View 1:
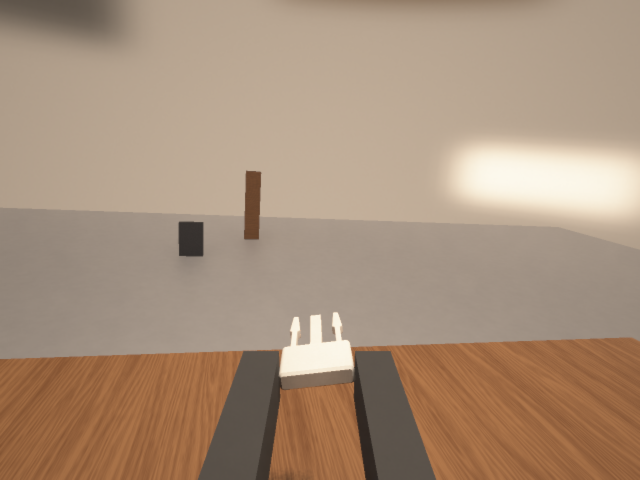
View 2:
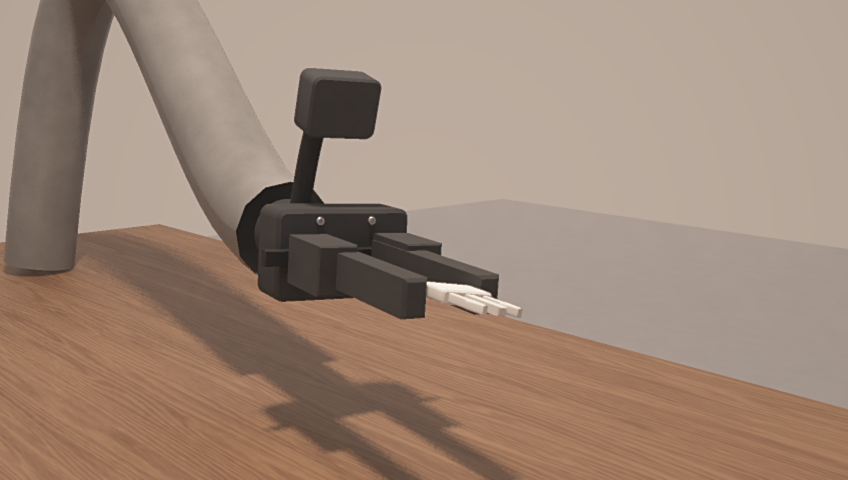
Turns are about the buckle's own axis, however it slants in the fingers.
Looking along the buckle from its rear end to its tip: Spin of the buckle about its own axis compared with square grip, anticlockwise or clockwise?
anticlockwise
